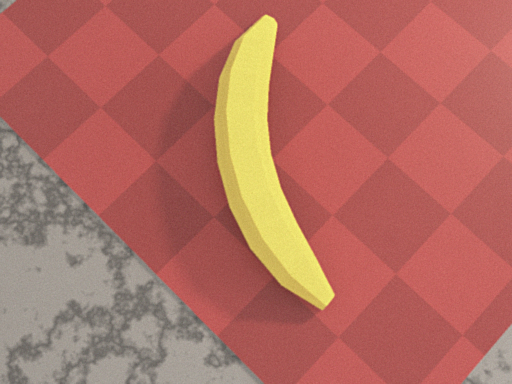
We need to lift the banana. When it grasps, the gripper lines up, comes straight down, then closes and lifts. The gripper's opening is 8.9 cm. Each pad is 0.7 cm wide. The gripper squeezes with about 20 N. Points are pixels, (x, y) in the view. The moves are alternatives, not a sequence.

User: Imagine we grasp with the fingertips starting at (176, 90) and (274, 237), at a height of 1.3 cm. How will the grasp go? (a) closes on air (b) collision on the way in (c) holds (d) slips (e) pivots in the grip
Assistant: b

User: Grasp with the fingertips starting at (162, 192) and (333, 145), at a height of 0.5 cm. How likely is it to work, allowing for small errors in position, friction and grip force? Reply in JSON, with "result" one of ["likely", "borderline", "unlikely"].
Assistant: {"result": "likely"}

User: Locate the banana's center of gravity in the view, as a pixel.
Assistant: (257, 156)

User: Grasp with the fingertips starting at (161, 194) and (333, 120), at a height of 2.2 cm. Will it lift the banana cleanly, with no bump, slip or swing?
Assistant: No

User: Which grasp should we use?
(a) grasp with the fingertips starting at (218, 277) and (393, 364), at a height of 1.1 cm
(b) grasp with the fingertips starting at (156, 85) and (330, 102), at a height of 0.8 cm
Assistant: (b)

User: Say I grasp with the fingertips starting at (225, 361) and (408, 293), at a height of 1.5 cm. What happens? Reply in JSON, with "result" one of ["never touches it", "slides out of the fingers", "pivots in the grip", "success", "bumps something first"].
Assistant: {"result": "never touches it"}

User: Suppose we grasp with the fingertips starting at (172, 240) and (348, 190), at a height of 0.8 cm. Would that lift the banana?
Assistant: Yes

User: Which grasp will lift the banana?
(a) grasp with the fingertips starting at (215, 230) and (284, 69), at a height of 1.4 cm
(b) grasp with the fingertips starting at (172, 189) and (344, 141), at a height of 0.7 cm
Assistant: (b)
